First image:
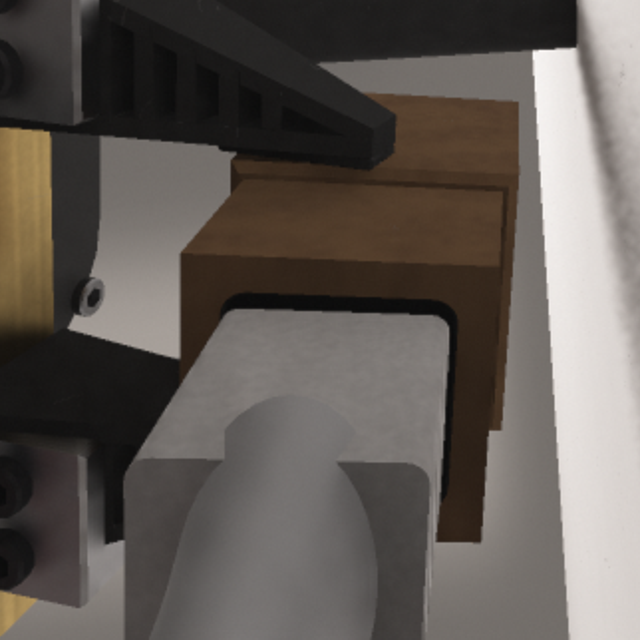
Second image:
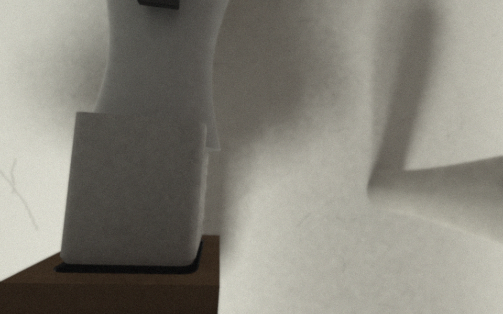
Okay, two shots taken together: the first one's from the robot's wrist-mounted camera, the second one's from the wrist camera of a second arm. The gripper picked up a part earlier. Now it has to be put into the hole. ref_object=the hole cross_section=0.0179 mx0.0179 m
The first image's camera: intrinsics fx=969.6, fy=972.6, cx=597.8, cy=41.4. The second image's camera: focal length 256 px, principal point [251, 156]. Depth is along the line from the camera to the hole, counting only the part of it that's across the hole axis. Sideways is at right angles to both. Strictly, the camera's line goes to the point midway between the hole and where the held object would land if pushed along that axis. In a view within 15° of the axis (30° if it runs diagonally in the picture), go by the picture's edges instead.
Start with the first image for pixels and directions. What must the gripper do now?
It's lined up and straight, so slide it straight in.
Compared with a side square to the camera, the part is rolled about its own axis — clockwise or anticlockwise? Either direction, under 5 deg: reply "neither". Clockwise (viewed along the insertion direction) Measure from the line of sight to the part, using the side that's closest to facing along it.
Anticlockwise
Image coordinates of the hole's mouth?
[337, 404]
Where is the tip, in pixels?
[335, 409]
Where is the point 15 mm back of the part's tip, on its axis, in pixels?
[294, 538]
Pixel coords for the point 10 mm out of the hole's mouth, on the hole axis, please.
[311, 482]
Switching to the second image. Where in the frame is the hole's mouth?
[144, 251]
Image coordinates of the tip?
[145, 247]
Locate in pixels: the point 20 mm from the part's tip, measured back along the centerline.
[156, 126]
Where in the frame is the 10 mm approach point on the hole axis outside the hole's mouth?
[150, 190]
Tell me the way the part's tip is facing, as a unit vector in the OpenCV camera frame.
[-0.06, 1.00, -0.07]
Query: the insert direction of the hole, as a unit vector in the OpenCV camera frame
[-0.06, 1.00, -0.06]
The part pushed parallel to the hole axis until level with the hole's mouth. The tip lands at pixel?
[144, 251]
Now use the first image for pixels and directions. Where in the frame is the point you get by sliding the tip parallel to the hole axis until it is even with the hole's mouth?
[336, 404]
